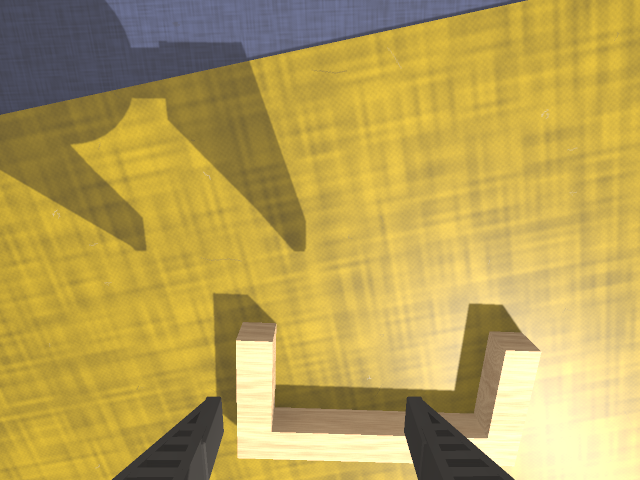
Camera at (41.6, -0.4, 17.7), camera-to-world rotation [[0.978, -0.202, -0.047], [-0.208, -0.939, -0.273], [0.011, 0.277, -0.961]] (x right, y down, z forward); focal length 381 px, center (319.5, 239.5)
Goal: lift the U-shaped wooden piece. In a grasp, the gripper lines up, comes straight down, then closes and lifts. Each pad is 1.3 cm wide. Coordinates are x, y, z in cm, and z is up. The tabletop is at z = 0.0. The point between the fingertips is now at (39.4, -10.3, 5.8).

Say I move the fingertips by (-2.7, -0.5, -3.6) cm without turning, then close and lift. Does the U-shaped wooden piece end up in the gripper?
No.

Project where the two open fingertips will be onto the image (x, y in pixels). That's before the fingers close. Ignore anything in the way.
(186, 378) and (331, 378)

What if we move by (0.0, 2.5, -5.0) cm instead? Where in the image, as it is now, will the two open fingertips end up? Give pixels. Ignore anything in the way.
(232, 296) and (373, 297)

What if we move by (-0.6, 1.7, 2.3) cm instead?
(170, 424) and (393, 424)

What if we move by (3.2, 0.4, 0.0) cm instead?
(304, 389) and (489, 389)
